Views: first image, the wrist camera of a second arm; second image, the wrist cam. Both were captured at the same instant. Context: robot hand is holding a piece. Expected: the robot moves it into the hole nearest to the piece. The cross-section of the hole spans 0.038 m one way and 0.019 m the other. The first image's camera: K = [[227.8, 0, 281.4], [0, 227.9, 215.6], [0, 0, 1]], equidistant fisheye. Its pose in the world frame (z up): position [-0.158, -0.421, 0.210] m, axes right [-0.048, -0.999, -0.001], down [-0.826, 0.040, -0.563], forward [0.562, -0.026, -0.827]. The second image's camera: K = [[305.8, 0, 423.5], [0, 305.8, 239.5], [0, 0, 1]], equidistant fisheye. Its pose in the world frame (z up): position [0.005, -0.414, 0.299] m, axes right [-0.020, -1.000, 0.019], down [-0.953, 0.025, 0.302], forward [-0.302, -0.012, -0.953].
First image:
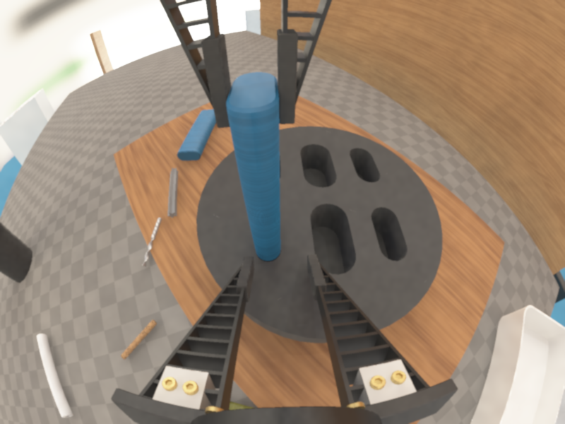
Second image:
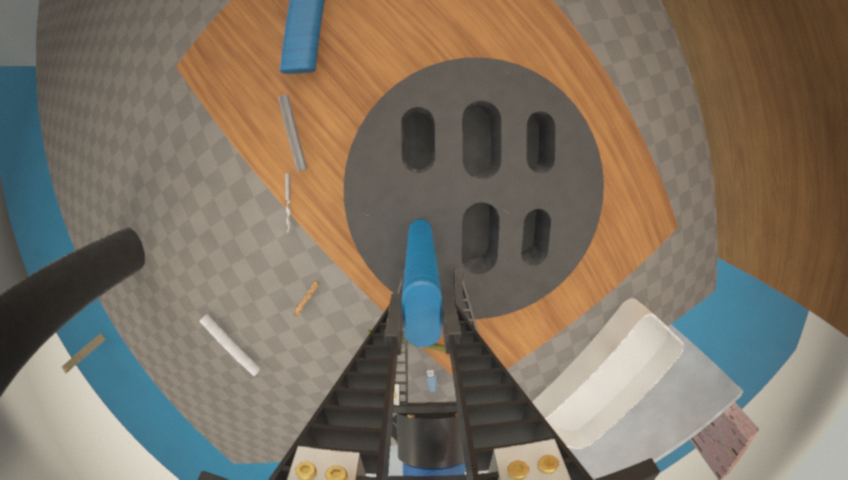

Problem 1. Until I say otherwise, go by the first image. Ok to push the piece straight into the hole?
Yes. It's lined up and straight, so slide it straight in.
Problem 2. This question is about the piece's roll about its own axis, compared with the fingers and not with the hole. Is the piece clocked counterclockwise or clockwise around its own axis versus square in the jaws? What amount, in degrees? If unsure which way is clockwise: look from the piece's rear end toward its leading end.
0°
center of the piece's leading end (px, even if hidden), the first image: (268, 239)
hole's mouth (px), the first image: (268, 239)
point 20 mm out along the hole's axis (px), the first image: (266, 225)
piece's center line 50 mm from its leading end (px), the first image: (263, 198)
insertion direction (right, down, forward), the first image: [0.00, 0.56, 0.83]
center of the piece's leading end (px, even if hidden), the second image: (420, 241)
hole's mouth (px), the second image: (420, 241)
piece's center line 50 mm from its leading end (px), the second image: (421, 263)
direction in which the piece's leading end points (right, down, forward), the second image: [-0.02, -0.30, 0.95]
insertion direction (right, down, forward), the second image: [-0.02, -0.30, 0.95]
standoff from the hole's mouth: 0.2 mm
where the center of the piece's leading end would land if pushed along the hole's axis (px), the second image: (420, 240)
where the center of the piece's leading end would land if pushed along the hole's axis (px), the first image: (268, 239)
